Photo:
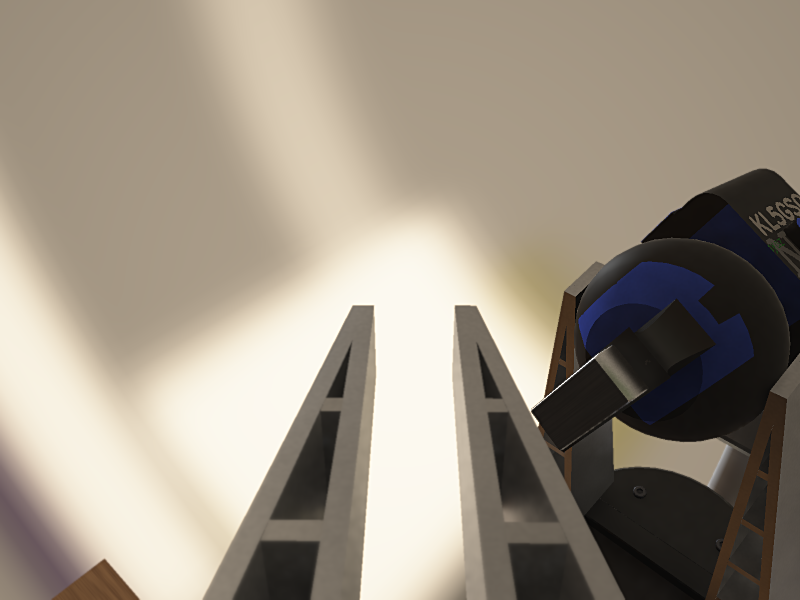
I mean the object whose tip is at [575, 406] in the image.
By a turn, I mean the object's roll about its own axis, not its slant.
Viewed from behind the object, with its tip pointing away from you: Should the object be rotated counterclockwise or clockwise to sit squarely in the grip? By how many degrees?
clockwise, 29 deg

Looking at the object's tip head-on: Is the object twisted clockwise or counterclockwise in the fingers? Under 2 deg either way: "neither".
clockwise

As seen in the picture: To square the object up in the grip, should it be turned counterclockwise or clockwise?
counterclockwise

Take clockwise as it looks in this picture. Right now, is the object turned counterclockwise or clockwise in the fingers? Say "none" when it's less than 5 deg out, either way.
clockwise
